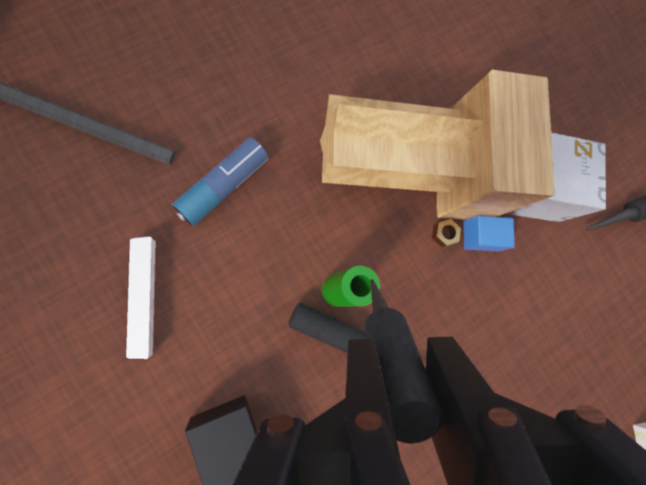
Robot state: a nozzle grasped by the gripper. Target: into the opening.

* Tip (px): (372,280)
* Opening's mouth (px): (360,285)
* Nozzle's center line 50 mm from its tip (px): (393,353)
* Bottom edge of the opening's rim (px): (363,296)
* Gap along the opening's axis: 16 mm
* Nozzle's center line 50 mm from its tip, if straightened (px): (428,268)
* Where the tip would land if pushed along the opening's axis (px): (360,283)

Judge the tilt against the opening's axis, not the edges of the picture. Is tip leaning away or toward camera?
away

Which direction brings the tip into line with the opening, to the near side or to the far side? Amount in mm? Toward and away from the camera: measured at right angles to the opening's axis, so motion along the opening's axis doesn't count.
0 mm

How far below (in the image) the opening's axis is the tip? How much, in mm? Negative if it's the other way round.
-1

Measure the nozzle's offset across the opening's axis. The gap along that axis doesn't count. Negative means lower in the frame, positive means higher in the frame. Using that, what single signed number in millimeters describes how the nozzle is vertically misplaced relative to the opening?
+1 mm

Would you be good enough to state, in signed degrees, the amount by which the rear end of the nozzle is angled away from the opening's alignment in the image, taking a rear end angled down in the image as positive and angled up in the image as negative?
+24°

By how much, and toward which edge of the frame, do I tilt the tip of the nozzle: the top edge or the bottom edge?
24° toward the bottom edge

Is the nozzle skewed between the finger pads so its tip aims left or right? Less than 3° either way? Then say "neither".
neither
